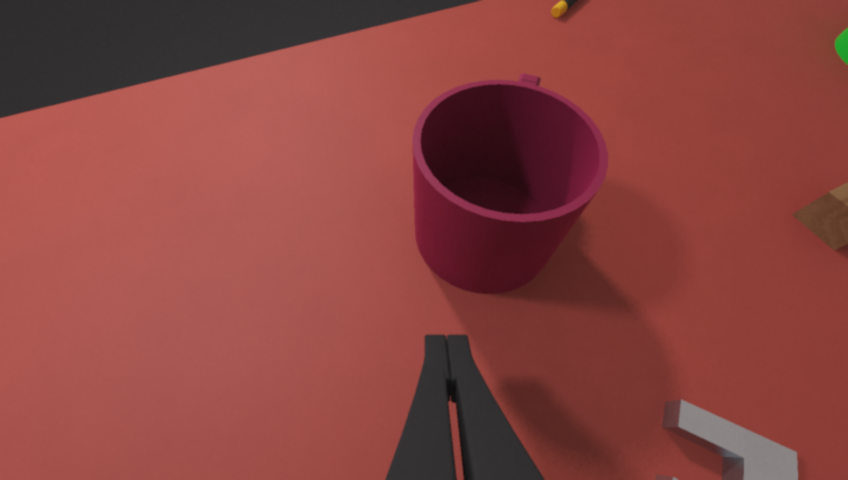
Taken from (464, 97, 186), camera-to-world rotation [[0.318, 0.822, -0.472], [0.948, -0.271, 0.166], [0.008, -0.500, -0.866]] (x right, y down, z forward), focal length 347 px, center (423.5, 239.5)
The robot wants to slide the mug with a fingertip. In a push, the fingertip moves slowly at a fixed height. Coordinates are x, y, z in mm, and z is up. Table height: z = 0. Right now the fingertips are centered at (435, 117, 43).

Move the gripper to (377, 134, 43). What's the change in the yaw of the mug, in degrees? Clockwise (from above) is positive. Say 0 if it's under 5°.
12

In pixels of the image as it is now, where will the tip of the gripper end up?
(436, 219)

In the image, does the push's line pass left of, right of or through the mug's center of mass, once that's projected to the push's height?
Left of it

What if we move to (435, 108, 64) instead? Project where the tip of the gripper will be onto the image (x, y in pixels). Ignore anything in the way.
(425, 338)

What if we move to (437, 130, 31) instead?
(473, 346)
